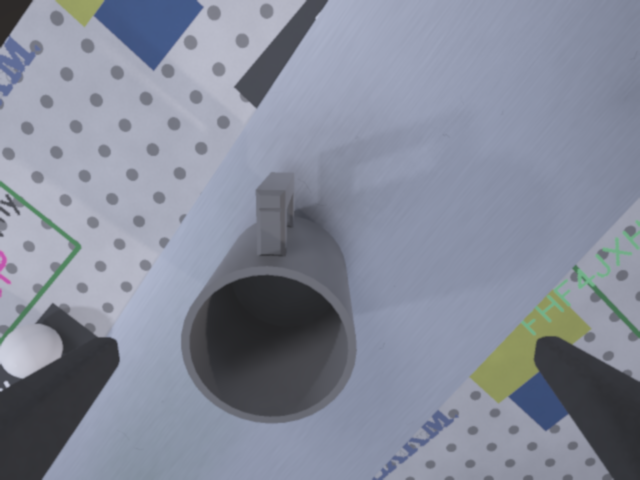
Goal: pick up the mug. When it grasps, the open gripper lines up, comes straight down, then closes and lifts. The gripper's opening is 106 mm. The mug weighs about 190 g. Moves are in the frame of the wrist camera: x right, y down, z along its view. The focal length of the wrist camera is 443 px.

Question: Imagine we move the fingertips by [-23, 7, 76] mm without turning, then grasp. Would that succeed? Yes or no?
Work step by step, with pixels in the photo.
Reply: Open fingertips: [145, 323] and [394, 323]
Their height above the table: 79 mm
Way in: clear.
The fingers overlap it by 9 mm from their tips.
Width at the pads: 70 mm
Once gripped, the pads press on it head-on.
Weight: about 190 g
Center of mass: [280, 288], 5 mm horizontally from the middle of where it's gripped
The pads can hold that.
Answer: Yes

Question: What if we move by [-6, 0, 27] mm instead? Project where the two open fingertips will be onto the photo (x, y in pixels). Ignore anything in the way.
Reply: [137, 329] and [472, 329]

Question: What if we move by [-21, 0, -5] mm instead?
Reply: [21, 356] and [456, 355]
